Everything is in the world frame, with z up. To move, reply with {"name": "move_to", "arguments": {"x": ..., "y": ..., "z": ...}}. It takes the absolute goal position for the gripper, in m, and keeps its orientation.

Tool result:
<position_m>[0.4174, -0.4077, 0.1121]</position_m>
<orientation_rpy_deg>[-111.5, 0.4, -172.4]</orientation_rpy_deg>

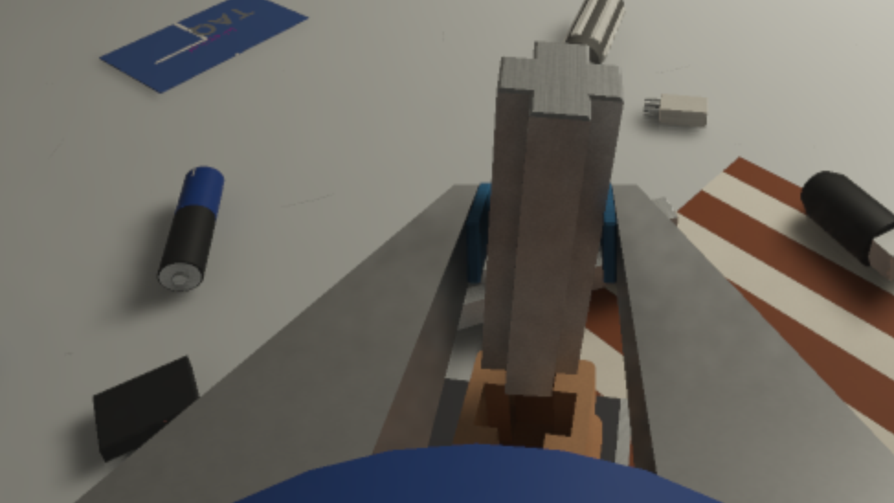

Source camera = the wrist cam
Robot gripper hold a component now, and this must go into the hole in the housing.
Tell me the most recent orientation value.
[-111.5, 0.4, -172.4]
